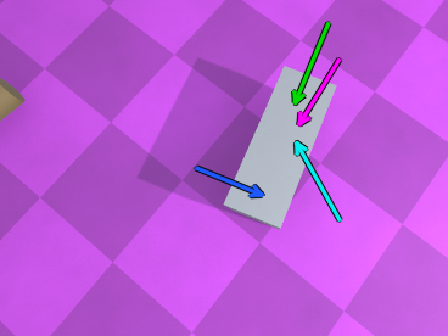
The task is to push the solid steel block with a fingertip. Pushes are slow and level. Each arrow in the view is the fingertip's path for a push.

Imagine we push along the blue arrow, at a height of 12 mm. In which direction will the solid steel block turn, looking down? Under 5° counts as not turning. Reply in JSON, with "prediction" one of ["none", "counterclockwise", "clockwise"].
{"prediction": "counterclockwise"}
